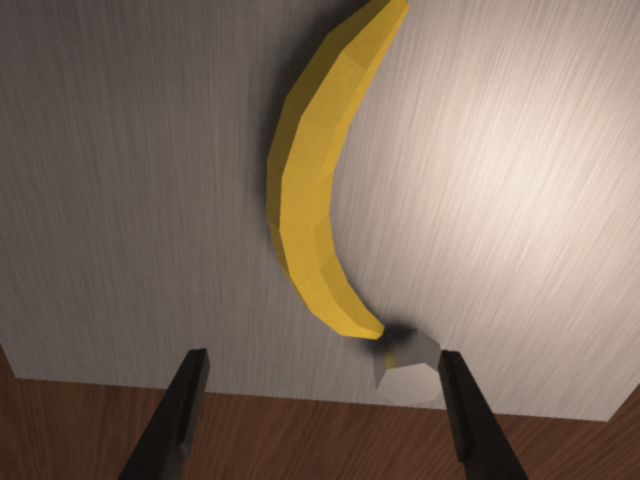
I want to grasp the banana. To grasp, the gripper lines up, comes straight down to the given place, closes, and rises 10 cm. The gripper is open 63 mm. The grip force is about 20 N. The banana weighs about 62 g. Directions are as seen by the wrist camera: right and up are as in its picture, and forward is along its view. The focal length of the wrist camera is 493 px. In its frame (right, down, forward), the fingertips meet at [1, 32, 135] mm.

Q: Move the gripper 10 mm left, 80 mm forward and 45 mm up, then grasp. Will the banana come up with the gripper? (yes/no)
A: yes
